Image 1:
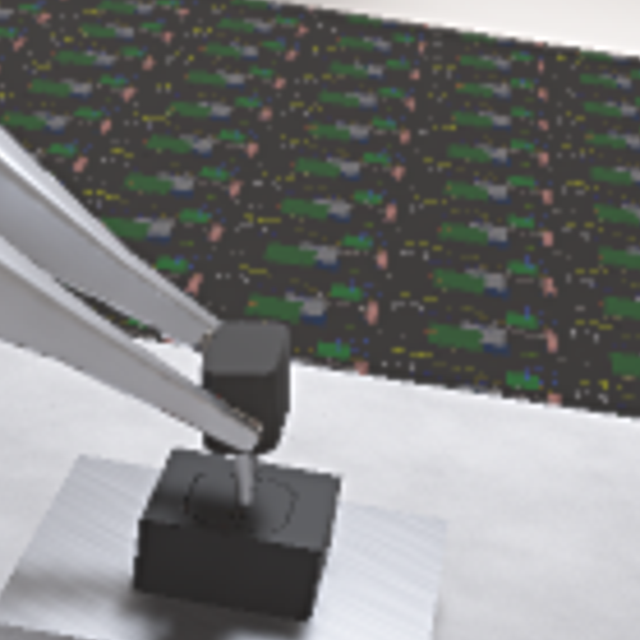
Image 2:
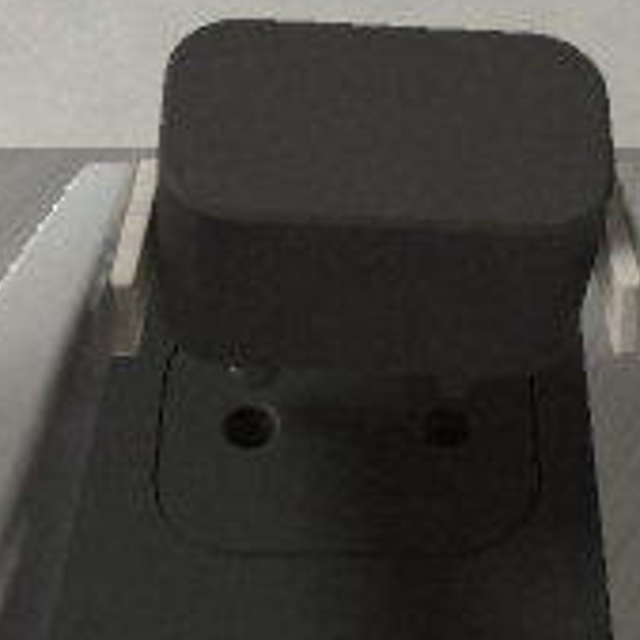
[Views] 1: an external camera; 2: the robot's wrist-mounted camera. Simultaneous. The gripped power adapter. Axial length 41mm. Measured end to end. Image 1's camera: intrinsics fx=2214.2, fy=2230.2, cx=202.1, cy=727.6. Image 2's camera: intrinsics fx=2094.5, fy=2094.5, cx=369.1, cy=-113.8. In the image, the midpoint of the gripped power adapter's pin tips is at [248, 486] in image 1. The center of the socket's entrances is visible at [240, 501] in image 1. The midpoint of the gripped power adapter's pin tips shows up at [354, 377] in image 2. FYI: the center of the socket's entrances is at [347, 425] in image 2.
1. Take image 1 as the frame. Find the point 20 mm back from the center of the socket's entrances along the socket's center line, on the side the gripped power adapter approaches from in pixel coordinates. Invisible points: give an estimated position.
[249, 434]
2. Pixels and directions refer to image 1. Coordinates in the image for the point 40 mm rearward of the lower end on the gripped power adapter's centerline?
[245, 351]
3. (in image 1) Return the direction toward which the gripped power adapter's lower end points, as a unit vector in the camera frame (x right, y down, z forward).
[0.03, 0.85, 0.53]
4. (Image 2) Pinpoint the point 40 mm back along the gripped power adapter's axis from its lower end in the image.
[387, 127]
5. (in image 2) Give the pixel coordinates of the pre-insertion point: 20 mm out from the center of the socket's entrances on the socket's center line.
[346, 288]
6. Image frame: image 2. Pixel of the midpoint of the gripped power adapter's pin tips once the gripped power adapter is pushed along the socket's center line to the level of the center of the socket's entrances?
[355, 409]
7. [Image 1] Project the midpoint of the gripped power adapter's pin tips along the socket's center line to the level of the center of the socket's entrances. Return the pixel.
[246, 503]
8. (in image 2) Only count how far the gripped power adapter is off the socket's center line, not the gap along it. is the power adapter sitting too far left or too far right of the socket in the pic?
too far right
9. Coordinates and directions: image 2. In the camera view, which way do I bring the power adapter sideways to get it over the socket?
To the left
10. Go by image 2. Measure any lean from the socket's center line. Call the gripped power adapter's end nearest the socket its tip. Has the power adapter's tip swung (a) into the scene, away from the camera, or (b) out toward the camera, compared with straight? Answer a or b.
a
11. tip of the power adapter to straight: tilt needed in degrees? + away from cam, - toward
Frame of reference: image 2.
-8°
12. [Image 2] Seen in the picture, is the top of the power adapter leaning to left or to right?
right
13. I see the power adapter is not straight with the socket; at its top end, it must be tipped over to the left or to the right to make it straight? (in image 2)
It must be tipped to the left.
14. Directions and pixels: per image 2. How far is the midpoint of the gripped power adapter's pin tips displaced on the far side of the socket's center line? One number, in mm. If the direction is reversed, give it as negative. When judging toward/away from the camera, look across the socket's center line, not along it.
+2
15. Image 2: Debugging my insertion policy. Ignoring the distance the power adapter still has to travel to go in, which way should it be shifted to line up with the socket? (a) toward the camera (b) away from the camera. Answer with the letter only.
a
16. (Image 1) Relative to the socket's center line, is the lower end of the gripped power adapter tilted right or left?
Right
